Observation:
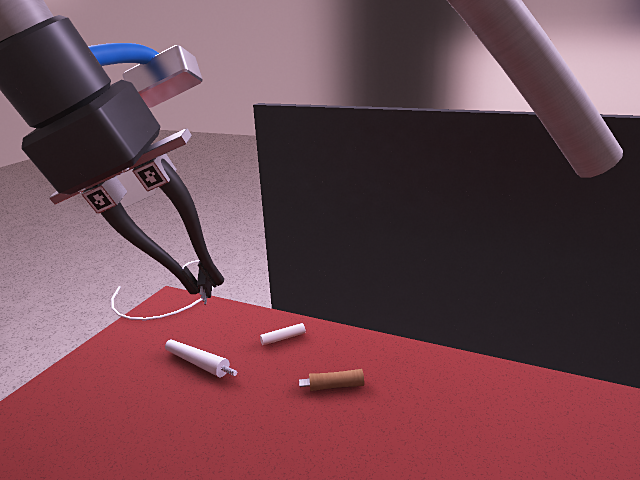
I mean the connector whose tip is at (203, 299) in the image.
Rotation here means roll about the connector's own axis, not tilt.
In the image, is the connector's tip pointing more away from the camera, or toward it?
toward
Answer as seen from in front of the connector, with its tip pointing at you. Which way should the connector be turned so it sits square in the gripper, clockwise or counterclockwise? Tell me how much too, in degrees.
22.3° counterclockwise
